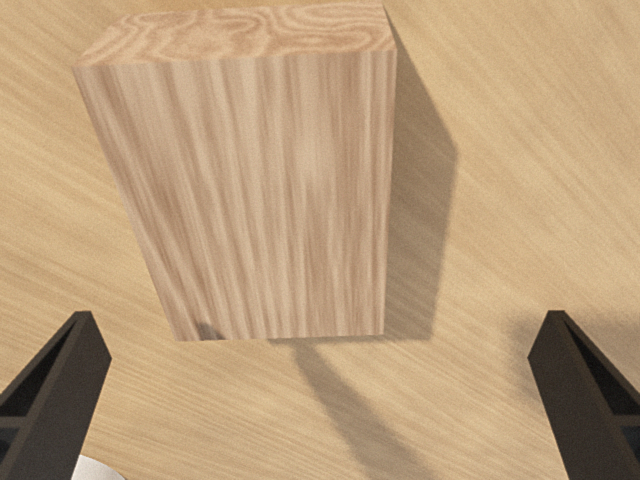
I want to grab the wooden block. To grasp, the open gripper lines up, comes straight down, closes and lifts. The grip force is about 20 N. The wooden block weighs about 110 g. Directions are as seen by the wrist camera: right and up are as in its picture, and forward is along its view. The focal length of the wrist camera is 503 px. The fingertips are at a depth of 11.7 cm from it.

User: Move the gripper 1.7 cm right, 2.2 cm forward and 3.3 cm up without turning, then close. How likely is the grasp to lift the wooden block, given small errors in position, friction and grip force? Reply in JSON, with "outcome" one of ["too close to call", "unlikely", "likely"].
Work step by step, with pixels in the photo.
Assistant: Open fingertips: [198, 199] and [564, 198]
Their height above the table: 1.8 cm
Way in: a finger hits the wooden block at [166, 207].
Answer: {"outcome": "unlikely"}
